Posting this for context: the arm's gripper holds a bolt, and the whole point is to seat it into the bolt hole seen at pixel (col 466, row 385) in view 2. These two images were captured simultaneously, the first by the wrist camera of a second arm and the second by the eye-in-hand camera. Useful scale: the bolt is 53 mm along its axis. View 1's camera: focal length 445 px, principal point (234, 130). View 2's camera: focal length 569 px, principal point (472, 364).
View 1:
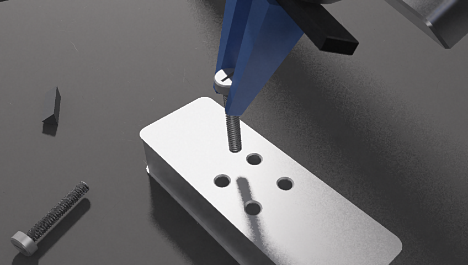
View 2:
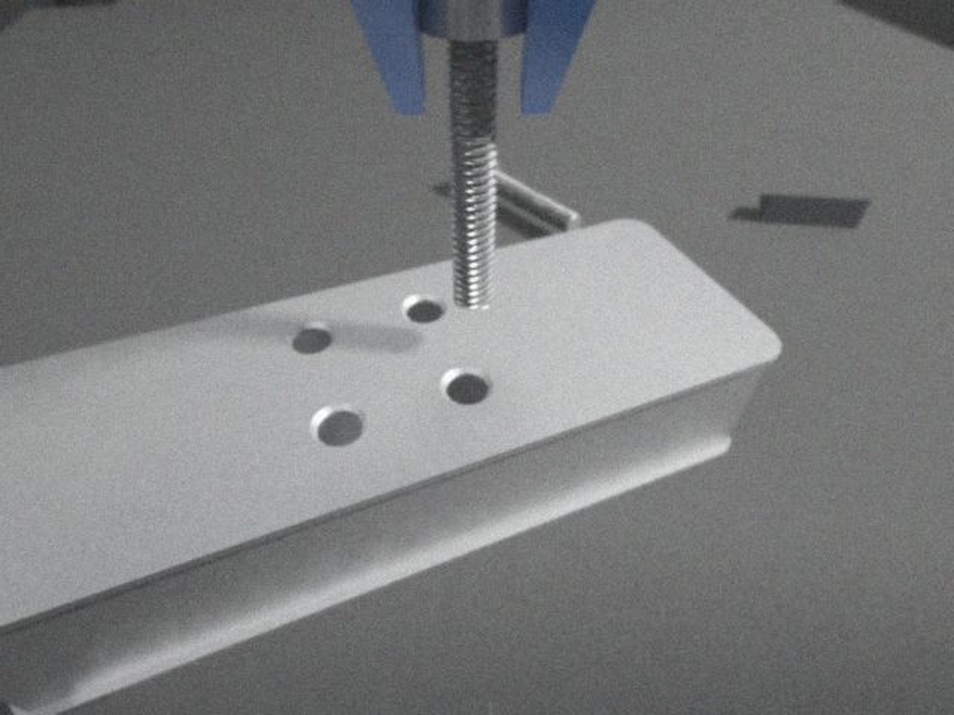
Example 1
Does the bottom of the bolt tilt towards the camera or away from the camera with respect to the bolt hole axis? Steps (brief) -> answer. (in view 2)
If it were straight, the bolt would be seen about 51° from end-on
It's seen about 55° from end-on
Its tail end leans 55 - 51 = 4° away from the camera, so its bottom points towards the camera
Final answer: towards

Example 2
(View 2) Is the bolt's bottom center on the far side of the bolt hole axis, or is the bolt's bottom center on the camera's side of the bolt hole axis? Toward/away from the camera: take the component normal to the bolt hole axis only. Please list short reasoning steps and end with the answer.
View 2: bottom at (472, 300), bolt hole at (466, 385)
View 1: bottom at (235, 148), bolt hole at (254, 159)
Let g be the gap along the axis, d the offset away from view 2's camera, and s the offset to the right in view 2
s ≈ 1.3 mm
In view 2 it looks 16.6 mm out along the axis: 0.67 g + 0.74 d - 0.01 s = 16.6
In view 1 it looks 5.4 mm out along the axis: 0.68 g - 0.3 d + 0.67 s = 5.4
Solving: g = 11.8 mm, d = 11.7 mm
Final answer: far side

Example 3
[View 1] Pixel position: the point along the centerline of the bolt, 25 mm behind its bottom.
(232, 117)

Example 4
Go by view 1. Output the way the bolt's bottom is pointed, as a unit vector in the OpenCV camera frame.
[0.06, 0.71, 0.71]

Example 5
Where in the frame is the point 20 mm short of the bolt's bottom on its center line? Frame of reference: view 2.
(472, 205)

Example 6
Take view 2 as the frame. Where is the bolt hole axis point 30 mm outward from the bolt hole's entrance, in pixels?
(465, 258)

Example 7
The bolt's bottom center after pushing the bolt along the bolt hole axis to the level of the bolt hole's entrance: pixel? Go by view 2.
(472, 344)

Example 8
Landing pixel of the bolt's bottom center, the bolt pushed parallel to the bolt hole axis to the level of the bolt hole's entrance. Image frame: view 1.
(235, 162)

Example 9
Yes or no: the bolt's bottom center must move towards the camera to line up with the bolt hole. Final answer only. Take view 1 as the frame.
no
